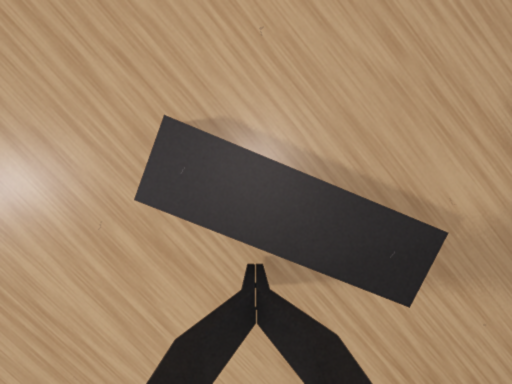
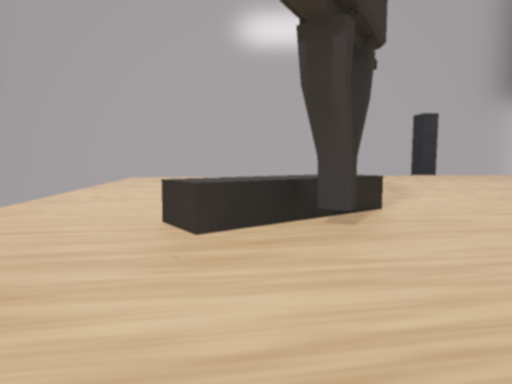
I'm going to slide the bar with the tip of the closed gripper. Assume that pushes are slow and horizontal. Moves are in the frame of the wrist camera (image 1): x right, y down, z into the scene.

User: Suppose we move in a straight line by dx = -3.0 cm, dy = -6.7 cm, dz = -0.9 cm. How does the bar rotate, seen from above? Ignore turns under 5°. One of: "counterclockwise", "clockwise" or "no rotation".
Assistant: clockwise
